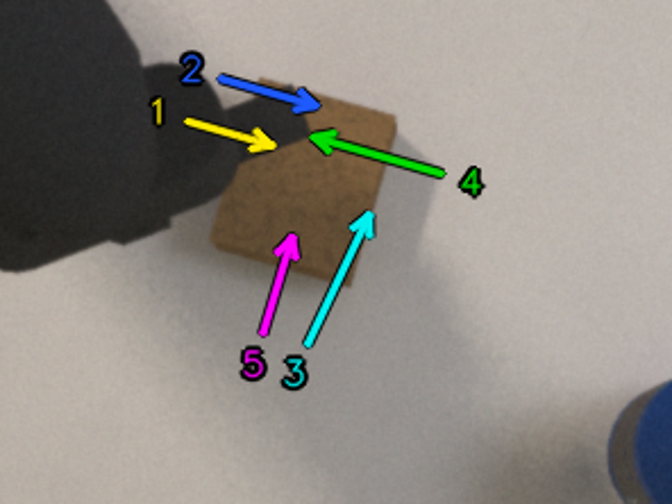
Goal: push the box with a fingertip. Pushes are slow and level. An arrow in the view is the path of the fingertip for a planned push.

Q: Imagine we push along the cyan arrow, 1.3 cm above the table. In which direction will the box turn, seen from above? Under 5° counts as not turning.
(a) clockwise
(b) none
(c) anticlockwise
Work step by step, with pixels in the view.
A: The push goes from (307, 344) to (369, 215).
In the view, it goes mostly up.
The center of mass is at (305, 183).
The push's line passes right of the center of mass.
Pushing up, right of the center of mass, turns it counterclockwise.
Answer: c
